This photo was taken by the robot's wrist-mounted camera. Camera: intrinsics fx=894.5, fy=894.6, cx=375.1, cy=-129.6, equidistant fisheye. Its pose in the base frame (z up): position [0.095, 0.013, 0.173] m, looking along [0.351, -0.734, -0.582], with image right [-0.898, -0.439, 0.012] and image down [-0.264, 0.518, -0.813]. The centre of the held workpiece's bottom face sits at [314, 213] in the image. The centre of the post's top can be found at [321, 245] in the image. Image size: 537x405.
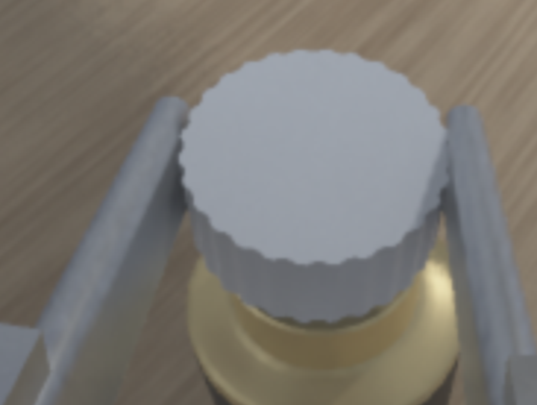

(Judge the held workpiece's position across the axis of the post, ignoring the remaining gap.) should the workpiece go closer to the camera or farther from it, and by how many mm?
farther from the camera, 1.0 mm
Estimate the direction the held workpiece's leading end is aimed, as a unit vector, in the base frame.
[0.04, 0.02, -1.00]
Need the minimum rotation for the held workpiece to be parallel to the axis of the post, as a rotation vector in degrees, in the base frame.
[-1, 2, 0]
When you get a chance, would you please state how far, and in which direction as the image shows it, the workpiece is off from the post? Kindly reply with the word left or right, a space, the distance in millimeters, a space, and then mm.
left 0.6 mm
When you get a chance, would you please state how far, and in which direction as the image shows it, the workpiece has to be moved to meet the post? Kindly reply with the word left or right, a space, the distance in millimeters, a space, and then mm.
right 0.6 mm
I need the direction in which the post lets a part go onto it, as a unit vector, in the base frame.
[0.00, 0.00, -1.00]
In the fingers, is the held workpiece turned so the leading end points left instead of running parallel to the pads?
yes
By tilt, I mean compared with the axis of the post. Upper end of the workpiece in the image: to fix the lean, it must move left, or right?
left
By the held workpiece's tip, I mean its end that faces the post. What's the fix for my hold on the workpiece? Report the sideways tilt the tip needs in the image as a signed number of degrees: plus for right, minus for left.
2°
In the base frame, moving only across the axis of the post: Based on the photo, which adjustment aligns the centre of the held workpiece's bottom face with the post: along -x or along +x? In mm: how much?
0.0 mm
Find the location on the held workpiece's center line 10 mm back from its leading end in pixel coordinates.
[315, 168]
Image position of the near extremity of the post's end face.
[328, 330]
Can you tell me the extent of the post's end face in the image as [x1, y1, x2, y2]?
[226, 169, 418, 330]
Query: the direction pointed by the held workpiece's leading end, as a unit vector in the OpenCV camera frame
[-0.05, 0.81, 0.58]
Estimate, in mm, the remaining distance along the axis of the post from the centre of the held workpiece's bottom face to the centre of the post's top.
10.0 mm
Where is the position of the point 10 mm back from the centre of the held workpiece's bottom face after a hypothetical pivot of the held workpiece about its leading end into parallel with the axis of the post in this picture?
[311, 168]
